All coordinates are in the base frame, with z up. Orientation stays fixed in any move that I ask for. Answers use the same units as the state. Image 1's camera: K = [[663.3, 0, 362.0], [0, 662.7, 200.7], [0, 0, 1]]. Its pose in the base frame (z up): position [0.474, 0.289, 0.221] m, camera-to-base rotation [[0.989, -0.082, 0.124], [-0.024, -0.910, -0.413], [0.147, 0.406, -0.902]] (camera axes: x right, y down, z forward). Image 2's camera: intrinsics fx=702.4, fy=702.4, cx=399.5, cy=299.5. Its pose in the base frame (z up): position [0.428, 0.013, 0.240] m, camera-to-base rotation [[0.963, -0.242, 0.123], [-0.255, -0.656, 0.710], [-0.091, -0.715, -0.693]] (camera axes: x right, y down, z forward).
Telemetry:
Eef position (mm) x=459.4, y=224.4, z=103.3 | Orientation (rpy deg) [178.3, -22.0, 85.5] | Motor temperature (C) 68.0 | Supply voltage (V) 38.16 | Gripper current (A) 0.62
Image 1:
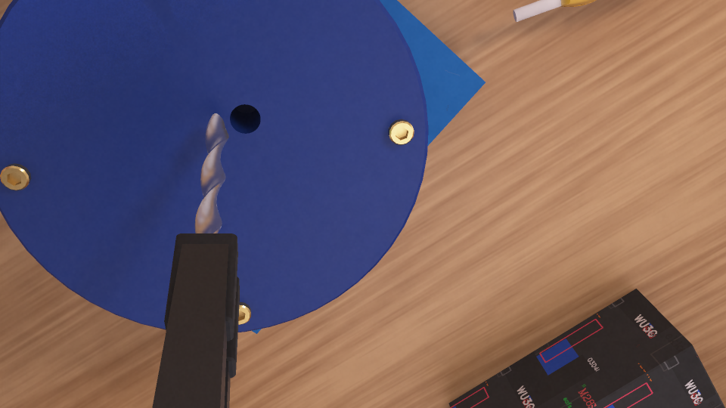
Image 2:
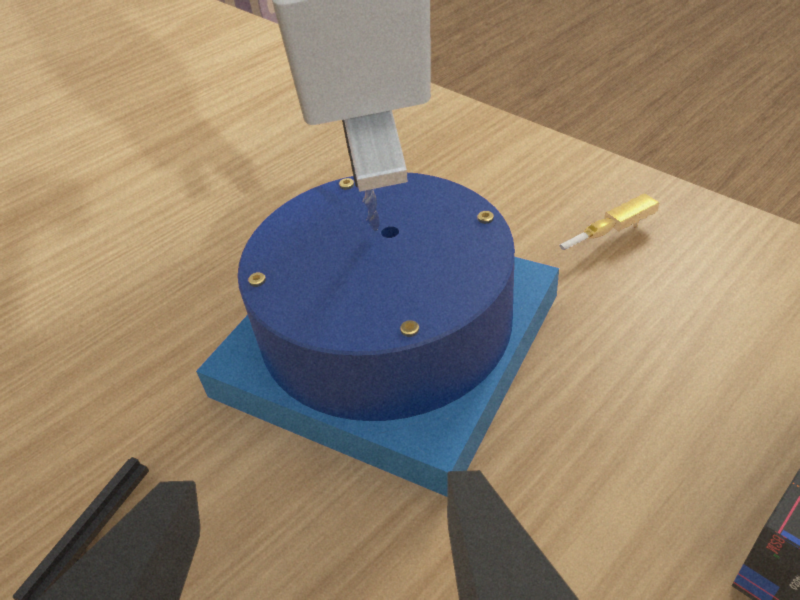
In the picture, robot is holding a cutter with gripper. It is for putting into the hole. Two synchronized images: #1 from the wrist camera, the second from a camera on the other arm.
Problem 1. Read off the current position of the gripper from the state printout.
x=459.4, y=224.4, z=103.3
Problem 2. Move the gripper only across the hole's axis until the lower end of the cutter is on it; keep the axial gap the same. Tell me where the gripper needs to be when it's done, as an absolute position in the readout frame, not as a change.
x=465.7, y=223.4, z=103.3
